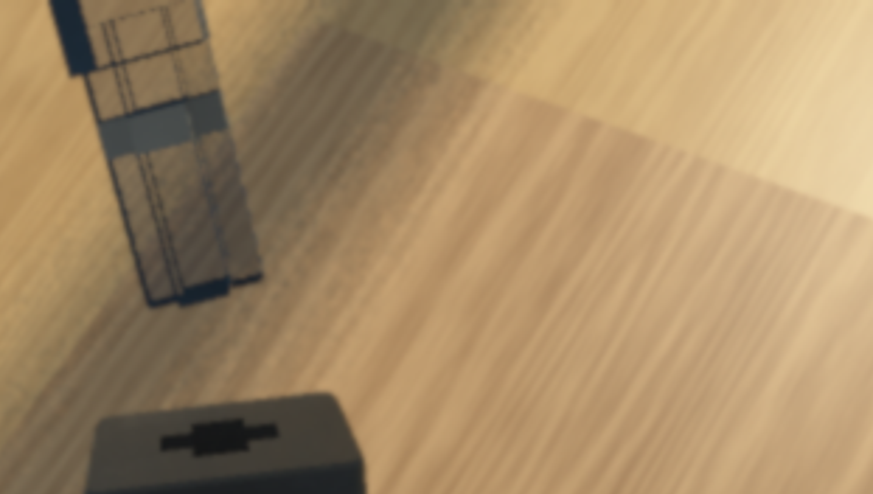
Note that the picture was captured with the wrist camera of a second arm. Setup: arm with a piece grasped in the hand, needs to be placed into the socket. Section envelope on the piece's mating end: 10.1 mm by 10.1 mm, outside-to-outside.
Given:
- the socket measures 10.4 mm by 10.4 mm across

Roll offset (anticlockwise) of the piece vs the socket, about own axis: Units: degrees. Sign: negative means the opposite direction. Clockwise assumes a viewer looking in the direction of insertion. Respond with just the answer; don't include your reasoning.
-3

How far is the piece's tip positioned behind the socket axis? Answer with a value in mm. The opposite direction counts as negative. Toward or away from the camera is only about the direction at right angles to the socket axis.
1.9

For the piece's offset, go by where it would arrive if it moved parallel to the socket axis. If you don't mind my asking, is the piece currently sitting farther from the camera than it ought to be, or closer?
farther

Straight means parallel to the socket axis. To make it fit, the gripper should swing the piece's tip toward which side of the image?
Left
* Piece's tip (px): [206, 291]
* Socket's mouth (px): [219, 436]
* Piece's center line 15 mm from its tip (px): [158, 104]
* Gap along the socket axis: 12.2 mm
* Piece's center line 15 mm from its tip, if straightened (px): [184, 99]
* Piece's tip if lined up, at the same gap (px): [202, 295]
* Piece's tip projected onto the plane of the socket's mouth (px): [223, 430]
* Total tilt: 8 deg
